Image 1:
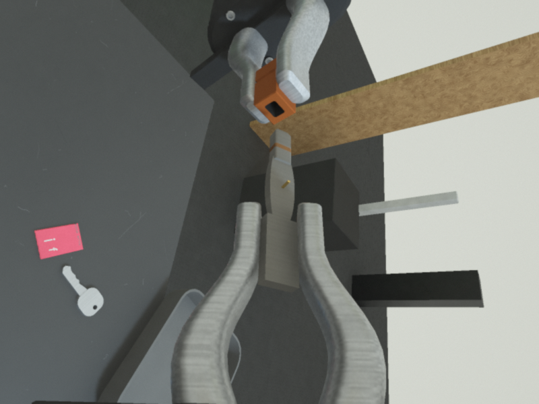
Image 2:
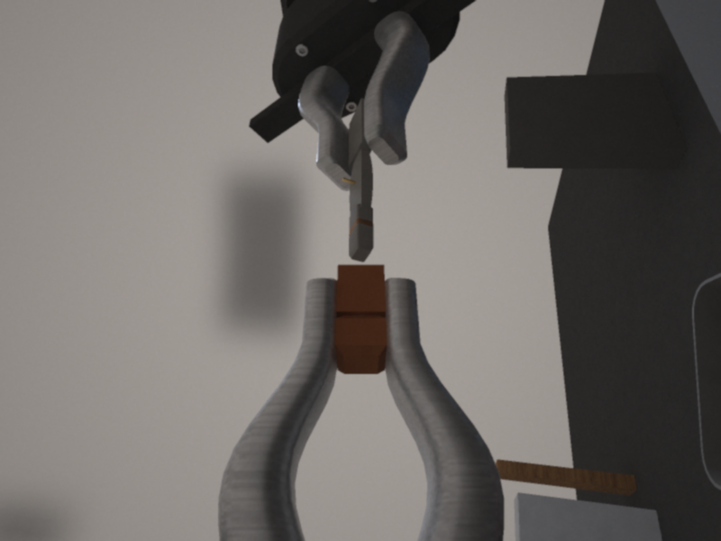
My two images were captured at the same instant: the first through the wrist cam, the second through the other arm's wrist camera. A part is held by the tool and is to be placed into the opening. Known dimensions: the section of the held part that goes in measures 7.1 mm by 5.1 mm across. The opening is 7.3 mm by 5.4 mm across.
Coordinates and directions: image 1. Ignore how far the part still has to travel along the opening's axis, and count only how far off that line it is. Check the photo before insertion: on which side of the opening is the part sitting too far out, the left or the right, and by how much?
The right, 2.4 mm
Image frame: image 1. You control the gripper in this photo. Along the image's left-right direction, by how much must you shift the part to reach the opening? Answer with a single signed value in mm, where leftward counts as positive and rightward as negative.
+2.4 mm
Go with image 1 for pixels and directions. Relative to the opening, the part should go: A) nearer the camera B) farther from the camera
A
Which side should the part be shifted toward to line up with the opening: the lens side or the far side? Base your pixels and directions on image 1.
the lens side
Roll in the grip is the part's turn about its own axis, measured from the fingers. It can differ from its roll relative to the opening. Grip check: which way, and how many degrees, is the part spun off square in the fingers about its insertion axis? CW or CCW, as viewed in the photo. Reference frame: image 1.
CW 30.6°
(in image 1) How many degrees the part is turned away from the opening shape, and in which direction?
22.5° counterclockwise
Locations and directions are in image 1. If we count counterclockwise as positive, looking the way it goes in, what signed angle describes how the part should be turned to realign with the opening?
-22.5°
